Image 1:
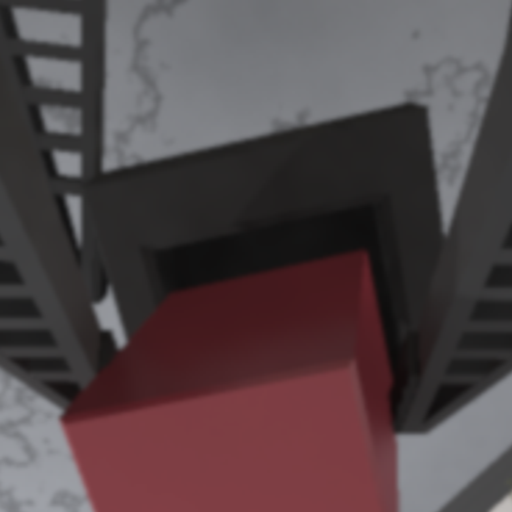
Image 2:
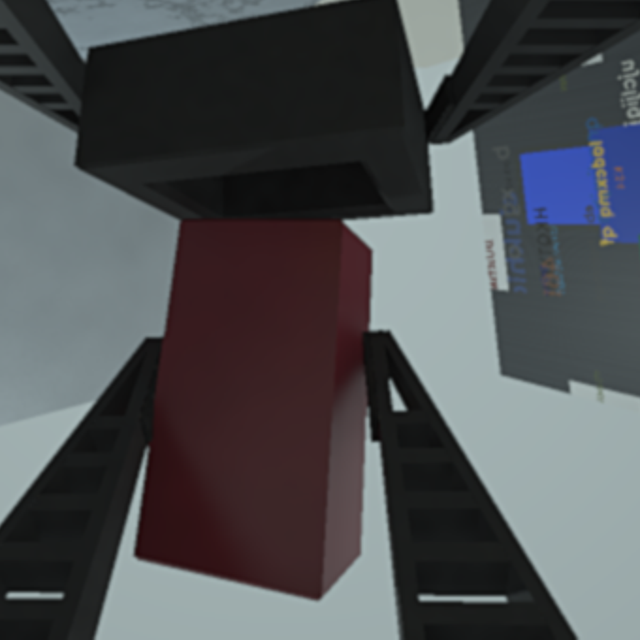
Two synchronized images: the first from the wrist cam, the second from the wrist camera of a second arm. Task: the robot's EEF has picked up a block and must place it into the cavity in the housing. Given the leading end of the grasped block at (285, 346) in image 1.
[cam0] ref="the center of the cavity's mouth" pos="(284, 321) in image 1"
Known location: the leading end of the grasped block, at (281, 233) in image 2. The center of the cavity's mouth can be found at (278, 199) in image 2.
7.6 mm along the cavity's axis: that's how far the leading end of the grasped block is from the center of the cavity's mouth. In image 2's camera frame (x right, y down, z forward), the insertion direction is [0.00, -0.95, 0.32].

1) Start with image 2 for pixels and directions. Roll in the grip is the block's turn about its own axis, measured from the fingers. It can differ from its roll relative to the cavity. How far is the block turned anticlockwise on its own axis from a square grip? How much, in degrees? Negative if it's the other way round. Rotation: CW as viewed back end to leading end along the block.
14
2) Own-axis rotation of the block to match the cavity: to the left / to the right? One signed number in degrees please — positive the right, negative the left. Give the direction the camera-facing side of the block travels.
2
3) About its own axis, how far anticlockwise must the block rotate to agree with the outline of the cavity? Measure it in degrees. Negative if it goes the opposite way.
-2
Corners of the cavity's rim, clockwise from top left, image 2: (153, 185), (357, 164), (387, 211), (222, 224)
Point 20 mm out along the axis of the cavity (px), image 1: (283, 349)
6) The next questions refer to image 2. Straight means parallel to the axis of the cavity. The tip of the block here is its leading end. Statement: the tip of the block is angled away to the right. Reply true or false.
true
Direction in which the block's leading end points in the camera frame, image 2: [0.08, -0.95, 0.30]
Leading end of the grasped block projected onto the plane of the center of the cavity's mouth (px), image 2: (281, 202)
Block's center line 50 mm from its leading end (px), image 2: (261, 459)
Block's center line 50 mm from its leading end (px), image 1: (252, 443)
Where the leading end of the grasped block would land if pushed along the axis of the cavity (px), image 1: (286, 336)
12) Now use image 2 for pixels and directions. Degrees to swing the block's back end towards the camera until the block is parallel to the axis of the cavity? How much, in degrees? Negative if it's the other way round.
1
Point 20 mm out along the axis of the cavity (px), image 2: (278, 282)
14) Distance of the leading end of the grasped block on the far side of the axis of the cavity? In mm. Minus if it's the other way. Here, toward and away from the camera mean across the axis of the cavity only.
3.1
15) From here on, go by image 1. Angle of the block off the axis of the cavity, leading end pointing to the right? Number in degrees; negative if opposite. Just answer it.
5
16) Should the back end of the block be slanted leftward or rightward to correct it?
It should be slanted rightward.
